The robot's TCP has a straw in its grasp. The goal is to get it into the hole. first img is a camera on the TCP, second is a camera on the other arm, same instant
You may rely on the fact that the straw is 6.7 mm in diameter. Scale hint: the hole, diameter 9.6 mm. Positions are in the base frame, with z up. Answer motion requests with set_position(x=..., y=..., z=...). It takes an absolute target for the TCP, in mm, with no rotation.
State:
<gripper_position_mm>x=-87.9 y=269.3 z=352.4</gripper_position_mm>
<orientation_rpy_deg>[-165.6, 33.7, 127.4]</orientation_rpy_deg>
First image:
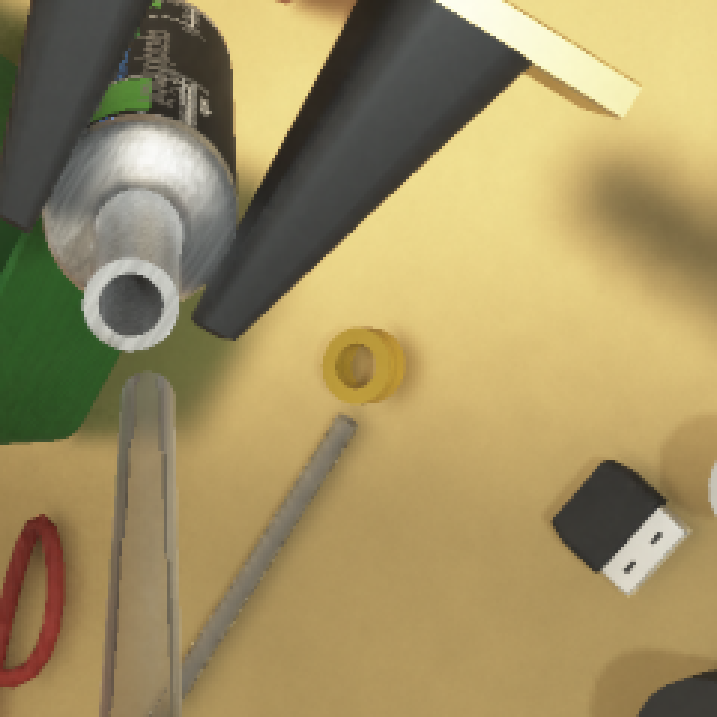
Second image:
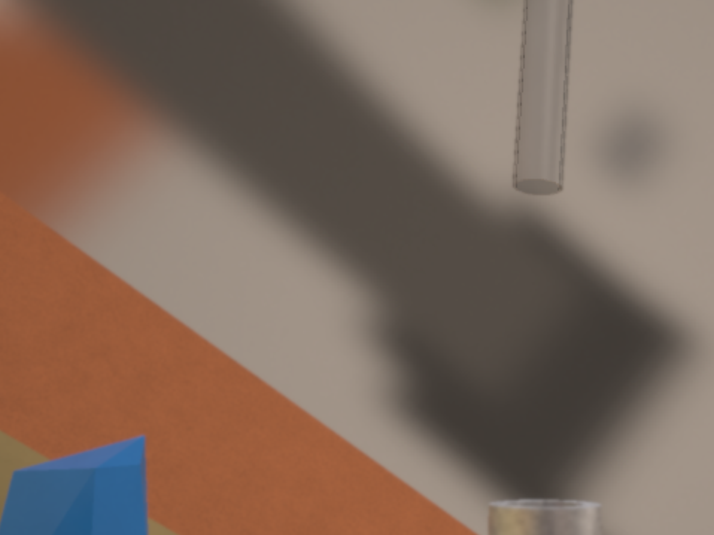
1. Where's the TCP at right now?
x=-87.9 y=269.3 z=352.4
